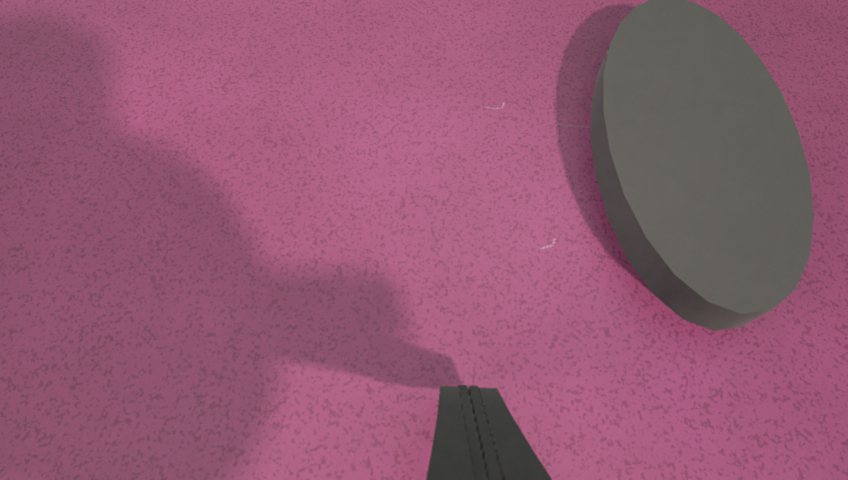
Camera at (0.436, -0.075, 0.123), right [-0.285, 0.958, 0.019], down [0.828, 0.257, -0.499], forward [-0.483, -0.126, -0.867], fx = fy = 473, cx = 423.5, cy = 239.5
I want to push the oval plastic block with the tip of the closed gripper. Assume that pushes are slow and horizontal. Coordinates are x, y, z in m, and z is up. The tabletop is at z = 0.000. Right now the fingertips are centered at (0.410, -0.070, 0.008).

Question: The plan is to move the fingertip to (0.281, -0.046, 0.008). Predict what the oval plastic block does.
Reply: It slides, and turns clockwise by about 10° (seen from above).

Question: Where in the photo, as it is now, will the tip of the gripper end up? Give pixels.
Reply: (617, 61)

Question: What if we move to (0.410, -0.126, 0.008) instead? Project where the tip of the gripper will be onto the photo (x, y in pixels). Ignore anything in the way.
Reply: (247, 329)
